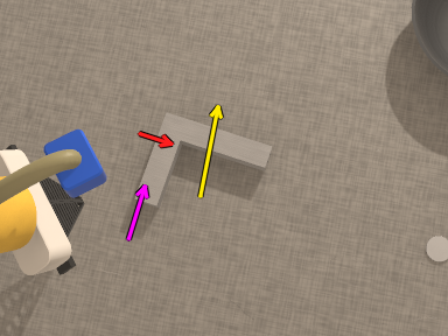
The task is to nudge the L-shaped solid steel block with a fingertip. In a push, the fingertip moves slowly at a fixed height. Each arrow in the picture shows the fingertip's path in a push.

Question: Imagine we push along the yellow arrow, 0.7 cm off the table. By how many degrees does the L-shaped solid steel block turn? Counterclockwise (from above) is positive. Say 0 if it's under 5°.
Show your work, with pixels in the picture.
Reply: The push goes from [200, 196] to [218, 107].
In the picture, it goes mostly up.
The center of mass is at [194, 153].
The push's line passes right of the center of mass.
Pushing up, right of the center of mass, turns it counterclockwise.
Answer: 19
